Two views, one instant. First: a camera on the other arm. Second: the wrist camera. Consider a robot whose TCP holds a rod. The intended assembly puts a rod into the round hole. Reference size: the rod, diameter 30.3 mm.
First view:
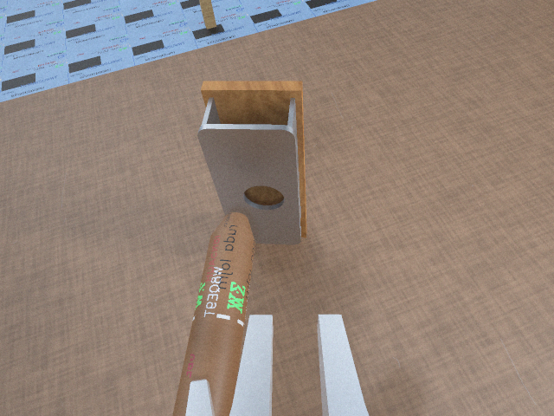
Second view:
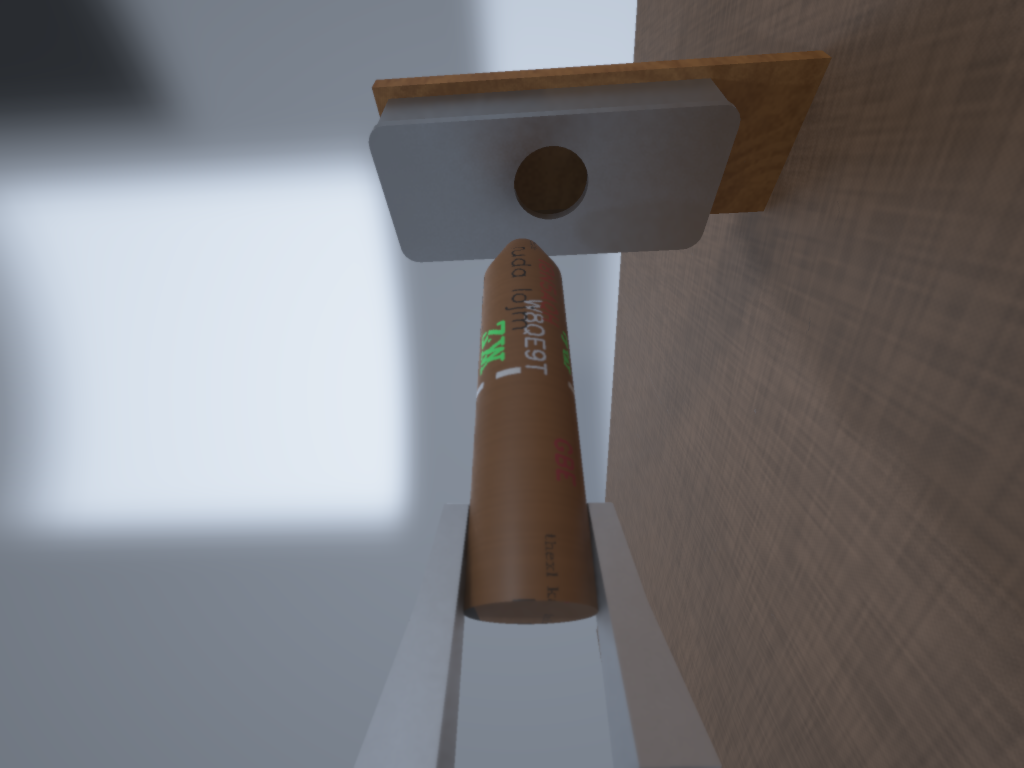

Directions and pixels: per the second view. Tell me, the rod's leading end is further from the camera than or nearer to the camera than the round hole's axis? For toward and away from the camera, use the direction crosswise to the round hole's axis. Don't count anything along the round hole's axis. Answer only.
Further

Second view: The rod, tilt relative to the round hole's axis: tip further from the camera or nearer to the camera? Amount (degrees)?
0°
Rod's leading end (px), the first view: (236, 218)
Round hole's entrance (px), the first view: (263, 198)
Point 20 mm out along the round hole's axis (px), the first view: (260, 220)
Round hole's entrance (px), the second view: (551, 185)
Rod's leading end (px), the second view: (522, 255)
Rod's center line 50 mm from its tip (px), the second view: (524, 344)
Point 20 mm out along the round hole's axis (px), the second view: (553, 211)
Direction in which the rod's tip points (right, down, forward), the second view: [-0.01, -0.80, 0.60]
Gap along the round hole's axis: 27.2 mm
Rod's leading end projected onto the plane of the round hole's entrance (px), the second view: (521, 218)
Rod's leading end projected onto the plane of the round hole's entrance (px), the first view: (242, 187)

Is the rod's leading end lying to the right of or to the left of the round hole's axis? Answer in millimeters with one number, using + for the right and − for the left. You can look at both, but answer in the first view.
-17.0

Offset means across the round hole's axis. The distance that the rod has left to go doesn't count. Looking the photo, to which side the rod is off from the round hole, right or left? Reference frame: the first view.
Left
